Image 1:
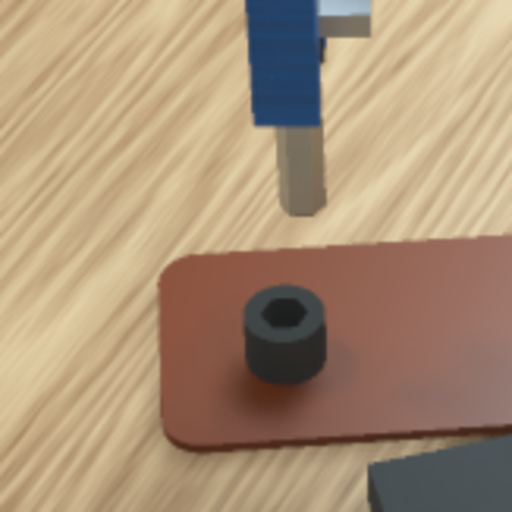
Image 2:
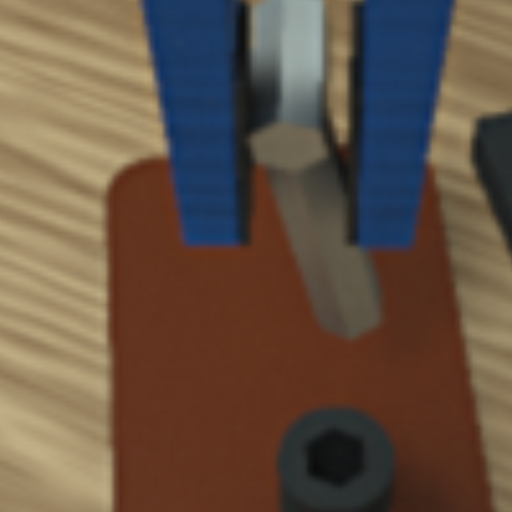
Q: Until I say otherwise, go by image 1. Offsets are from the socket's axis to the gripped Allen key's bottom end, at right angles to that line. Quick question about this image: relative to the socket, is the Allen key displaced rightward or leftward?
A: It's displaced rightward.
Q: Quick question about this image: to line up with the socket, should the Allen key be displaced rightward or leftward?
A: It should be displaced leftward.
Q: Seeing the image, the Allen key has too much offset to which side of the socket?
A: The right
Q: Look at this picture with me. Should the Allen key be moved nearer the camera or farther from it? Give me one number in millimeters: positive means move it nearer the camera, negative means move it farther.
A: -2 mm
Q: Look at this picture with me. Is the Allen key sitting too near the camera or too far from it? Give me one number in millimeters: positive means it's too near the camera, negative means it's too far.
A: +2 mm
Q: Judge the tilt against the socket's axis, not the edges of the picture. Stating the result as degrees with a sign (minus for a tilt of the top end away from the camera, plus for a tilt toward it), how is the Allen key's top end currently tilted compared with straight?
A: -11°
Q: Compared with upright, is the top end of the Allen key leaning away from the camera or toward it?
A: away
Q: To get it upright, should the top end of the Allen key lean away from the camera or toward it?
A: toward
